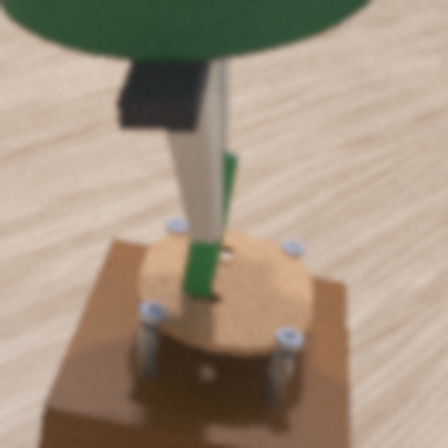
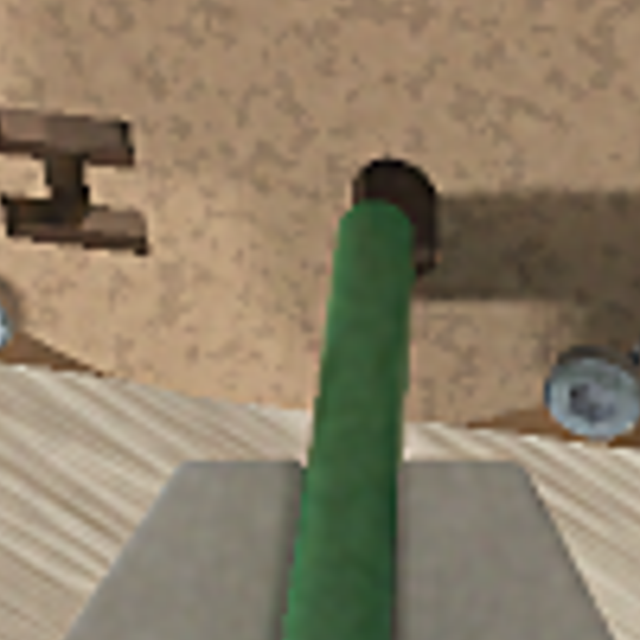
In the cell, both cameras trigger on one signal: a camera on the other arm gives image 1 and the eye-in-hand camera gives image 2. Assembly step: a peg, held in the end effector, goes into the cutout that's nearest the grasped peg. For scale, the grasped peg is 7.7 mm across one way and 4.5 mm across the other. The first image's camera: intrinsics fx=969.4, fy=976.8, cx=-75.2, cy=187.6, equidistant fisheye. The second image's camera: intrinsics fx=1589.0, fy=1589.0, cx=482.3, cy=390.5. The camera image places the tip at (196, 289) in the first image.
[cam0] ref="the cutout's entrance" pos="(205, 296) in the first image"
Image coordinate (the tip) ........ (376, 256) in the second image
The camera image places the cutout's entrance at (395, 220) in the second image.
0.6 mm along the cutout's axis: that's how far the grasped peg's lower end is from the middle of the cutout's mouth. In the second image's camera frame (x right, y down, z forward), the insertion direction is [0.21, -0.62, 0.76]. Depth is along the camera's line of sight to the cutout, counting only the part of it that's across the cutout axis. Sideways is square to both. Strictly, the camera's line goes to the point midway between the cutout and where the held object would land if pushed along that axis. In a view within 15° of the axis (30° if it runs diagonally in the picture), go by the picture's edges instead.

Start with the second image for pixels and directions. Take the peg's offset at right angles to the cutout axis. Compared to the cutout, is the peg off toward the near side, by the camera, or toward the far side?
Toward the far side, 3 mm.

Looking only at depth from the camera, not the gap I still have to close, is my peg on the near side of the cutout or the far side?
It's on the far side.
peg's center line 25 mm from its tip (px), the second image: (348, 550)

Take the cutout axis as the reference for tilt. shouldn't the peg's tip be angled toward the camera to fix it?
yes
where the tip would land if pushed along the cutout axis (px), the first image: (195, 291)

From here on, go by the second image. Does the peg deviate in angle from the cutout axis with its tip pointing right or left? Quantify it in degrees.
left, 11°

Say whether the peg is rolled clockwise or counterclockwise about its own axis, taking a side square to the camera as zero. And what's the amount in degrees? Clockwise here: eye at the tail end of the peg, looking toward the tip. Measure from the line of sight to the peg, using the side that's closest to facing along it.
counterclockwise, 7°
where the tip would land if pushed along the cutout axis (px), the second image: (378, 250)
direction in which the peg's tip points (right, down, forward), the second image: [0.00, -0.62, 0.78]
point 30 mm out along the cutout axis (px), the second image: (227, 581)

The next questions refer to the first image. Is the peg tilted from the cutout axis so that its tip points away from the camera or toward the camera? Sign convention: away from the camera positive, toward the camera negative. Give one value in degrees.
12

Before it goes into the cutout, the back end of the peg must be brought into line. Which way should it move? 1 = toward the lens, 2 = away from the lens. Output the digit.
2
